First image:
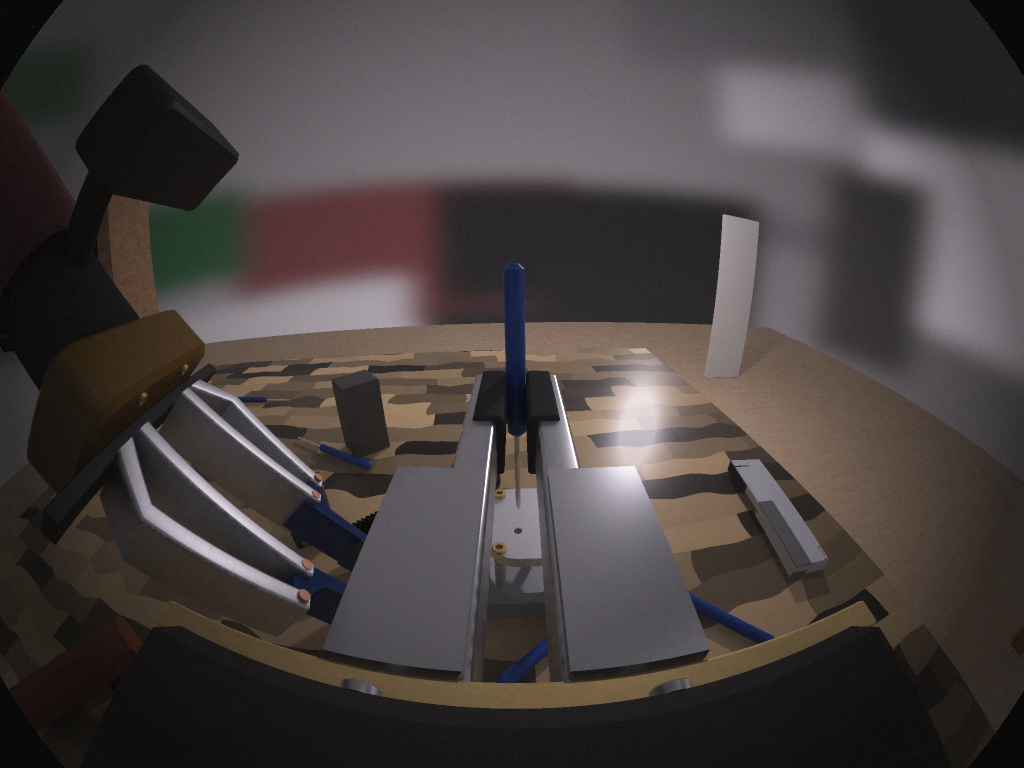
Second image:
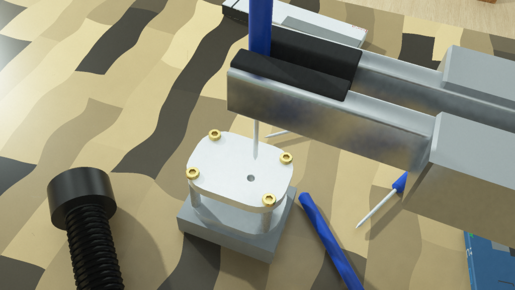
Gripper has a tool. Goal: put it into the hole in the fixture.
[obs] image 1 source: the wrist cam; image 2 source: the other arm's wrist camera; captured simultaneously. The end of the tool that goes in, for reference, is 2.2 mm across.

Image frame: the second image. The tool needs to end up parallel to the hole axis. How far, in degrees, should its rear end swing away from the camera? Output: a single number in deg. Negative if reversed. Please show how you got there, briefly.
If it were straight, the tool would be seen about 37° from end-on
It's seen about 36° from end-on
Its rear end leans 37 - 36 = 1° towards the camera, so its tip points away from the camera
Final answer: 1
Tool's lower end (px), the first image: (518, 510)
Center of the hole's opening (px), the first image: (517, 530)
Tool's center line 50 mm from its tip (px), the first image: (516, 404)
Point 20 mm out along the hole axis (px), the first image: (517, 498)
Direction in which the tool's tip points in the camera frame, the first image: [0.02, 0.93, 0.37]
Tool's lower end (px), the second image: (255, 160)
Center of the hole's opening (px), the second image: (251, 178)
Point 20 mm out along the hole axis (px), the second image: (253, 151)
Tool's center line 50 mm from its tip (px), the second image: (258, 71)
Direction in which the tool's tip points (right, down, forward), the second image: [-0.02, 0.62, 0.79]
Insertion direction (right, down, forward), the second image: [-0.05, 0.62, 0.78]
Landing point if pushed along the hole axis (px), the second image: (253, 178)
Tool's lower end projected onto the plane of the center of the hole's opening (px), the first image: (518, 532)

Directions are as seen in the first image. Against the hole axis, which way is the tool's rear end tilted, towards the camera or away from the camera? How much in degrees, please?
Away, 1°
